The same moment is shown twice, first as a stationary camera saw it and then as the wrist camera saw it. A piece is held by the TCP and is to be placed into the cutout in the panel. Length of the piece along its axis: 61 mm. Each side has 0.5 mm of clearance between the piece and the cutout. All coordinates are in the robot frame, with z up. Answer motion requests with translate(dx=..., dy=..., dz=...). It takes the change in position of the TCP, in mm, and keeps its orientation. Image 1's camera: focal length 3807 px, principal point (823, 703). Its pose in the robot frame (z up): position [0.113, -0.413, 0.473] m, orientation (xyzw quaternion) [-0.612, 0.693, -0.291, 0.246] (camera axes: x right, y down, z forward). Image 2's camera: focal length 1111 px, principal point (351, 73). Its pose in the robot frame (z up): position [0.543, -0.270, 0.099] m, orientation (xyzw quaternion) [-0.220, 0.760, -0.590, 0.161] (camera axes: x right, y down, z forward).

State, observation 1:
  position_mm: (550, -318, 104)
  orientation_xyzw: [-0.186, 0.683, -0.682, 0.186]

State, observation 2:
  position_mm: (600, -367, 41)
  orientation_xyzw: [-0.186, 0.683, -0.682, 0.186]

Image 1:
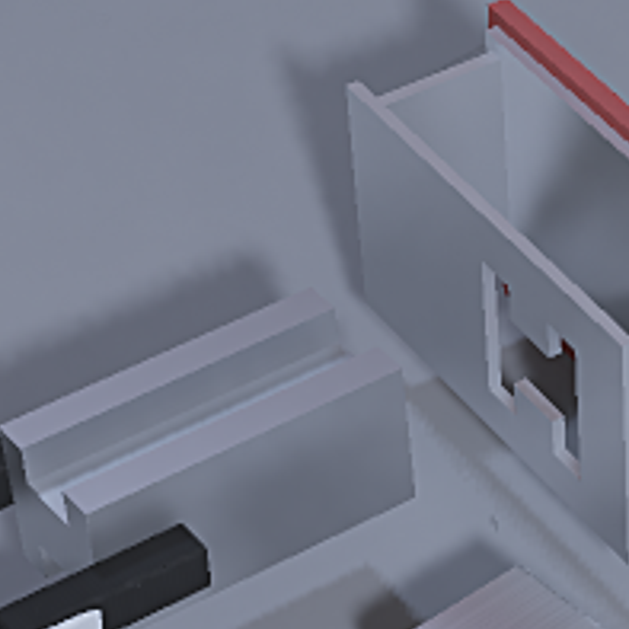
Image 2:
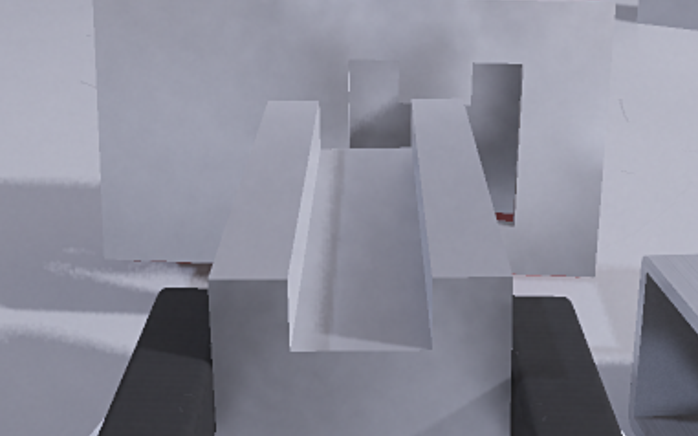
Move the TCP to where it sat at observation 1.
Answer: translate(dx=-50, dy=49, dz=63)

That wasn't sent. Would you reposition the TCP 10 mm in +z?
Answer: translate(dx=0, dy=0, dz=10)
